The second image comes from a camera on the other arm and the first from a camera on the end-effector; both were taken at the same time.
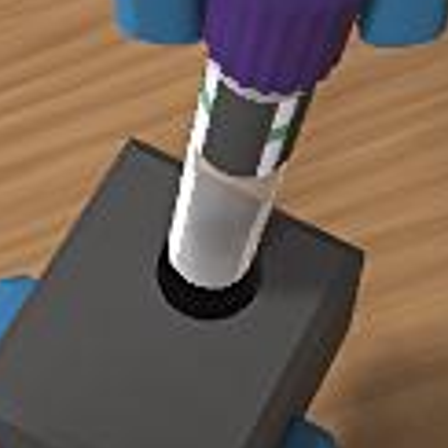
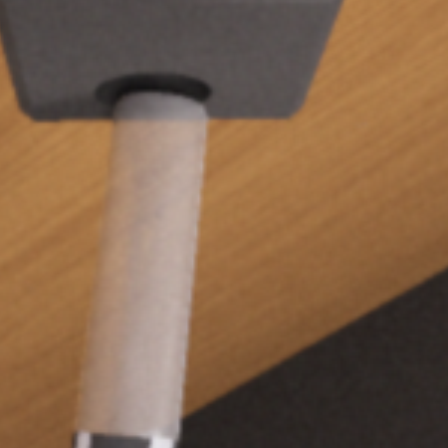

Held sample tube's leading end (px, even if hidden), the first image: x=210, y=250
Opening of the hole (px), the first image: x=210, y=269
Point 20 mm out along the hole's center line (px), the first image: x=206, y=197
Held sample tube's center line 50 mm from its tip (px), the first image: x=274, y=27
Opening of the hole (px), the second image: x=153, y=93
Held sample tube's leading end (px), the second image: x=161, y=105
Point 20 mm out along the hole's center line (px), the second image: x=153, y=300
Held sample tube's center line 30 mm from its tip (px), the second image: x=126, y=428
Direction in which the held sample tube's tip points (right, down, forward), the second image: [0.07, -0.91, 0.41]
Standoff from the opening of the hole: 1 mm
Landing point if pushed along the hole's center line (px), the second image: x=161, y=98
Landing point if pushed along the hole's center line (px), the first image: x=210, y=252
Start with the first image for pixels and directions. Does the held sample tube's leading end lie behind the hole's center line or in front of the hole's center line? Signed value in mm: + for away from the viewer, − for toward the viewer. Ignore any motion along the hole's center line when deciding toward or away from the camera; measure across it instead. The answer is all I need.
2
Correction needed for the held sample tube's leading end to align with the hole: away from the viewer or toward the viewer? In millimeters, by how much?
Toward, 2 mm
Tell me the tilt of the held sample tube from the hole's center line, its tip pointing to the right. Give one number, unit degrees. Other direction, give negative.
-7
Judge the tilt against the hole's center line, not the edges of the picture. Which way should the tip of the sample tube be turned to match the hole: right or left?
Right
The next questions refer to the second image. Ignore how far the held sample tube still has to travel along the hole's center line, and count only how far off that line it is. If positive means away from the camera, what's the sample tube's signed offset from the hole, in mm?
+2 mm
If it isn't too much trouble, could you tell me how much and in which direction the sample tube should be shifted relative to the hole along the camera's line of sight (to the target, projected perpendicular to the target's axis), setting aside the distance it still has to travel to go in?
2 mm toward the camera
